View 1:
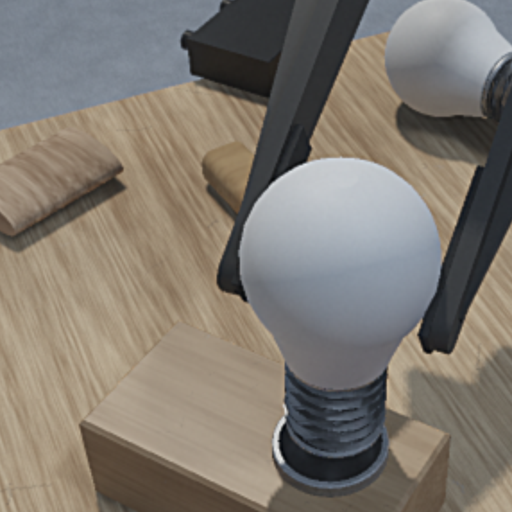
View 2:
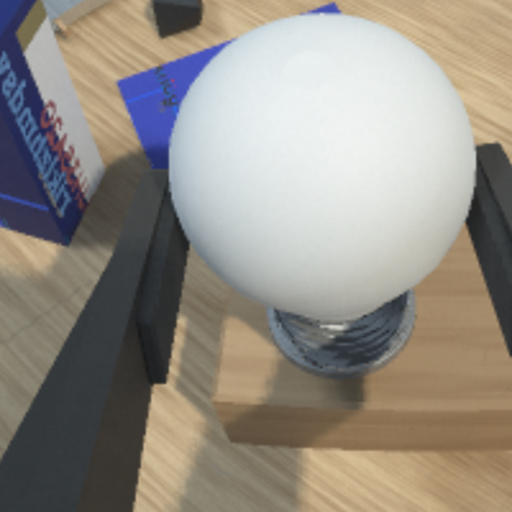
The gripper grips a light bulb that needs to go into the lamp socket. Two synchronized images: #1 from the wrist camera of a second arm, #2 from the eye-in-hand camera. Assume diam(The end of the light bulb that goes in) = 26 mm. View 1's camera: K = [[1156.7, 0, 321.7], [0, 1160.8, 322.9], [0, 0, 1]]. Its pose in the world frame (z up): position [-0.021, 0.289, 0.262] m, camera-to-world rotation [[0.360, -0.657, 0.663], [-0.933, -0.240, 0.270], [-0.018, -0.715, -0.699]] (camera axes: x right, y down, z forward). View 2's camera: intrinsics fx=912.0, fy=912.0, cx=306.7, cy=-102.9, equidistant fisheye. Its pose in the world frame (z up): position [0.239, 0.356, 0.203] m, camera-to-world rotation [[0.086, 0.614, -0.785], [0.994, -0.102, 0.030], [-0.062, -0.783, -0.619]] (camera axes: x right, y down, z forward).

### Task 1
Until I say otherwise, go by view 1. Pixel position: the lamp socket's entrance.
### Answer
[330, 440]
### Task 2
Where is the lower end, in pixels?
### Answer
[334, 421]
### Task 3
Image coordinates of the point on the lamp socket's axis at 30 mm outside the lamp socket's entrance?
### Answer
[328, 358]
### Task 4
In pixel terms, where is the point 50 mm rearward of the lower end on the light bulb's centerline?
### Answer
[339, 274]
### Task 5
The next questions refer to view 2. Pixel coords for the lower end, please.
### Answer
[343, 313]
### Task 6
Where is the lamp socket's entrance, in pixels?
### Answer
[340, 304]
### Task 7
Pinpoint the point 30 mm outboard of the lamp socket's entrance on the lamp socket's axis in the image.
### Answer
[335, 230]
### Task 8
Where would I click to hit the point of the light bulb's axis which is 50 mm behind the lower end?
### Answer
[324, 180]
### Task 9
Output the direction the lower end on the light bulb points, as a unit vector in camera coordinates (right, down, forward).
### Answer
[0.09, 0.77, 0.64]
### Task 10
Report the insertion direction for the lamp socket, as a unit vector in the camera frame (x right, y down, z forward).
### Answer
[0.06, 0.78, 0.62]
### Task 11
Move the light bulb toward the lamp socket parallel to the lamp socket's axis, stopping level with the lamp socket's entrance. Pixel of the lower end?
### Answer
[343, 320]
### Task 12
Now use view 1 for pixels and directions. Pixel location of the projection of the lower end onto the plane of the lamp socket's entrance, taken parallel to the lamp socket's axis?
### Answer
[334, 429]
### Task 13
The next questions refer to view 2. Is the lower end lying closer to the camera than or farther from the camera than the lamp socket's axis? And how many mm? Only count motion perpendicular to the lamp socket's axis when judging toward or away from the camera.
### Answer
Closer, 3.6 mm
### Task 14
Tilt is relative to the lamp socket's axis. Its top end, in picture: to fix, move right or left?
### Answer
right
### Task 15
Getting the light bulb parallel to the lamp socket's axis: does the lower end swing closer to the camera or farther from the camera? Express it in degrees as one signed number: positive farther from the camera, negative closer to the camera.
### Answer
-1.4
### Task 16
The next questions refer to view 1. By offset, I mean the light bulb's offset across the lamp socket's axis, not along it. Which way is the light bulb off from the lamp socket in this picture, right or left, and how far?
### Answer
Right, 1.1 mm
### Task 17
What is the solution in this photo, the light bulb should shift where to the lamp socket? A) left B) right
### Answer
A
